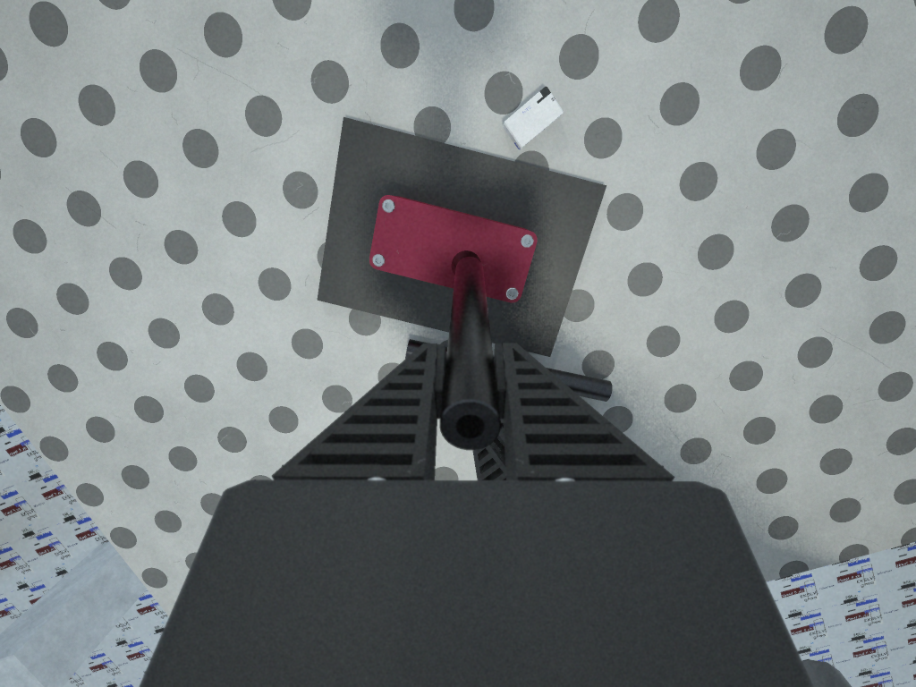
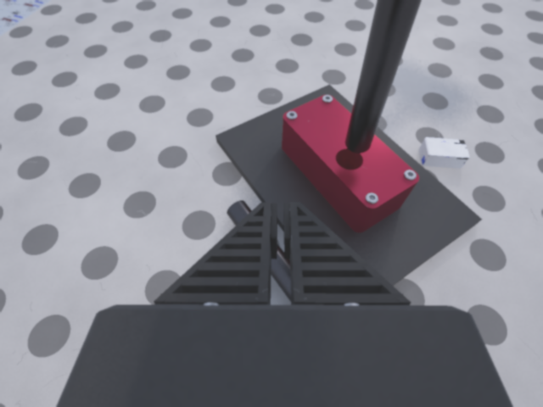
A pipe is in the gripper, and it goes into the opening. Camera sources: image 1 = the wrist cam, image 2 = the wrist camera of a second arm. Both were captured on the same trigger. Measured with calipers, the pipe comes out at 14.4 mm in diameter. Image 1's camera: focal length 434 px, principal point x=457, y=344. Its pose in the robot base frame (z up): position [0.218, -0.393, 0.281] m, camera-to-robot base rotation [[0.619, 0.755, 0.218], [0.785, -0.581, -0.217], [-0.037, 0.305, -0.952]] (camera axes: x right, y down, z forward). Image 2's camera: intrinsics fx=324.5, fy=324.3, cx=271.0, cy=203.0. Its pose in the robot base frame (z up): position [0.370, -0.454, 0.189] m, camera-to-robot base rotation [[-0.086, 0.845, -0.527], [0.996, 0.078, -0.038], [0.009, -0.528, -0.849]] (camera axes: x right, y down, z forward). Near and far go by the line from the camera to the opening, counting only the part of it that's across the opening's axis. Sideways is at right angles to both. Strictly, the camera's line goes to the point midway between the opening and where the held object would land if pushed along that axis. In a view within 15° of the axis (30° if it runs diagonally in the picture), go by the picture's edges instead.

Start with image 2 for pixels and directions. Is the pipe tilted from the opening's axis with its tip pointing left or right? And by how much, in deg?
1.8° right
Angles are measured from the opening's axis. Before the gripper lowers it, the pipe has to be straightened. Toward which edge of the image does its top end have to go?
Right
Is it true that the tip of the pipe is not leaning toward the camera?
Yes
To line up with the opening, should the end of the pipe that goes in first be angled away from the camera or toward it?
toward
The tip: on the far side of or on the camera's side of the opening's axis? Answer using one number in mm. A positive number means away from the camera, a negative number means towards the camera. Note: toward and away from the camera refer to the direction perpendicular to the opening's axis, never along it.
-1
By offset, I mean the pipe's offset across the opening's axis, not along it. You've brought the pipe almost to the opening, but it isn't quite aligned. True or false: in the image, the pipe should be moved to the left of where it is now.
True
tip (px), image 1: x=469, y=270
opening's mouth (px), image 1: x=466, y=265
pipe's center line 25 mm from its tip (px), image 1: x=469, y=284
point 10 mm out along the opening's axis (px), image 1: x=465, y=268
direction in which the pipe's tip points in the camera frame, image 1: [0.02, -0.42, 0.91]
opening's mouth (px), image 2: x=349, y=159
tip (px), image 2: x=358, y=142
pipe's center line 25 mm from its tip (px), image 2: x=367, y=111
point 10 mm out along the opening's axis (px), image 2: x=353, y=147
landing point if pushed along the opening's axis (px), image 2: x=351, y=160
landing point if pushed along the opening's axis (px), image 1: x=469, y=266
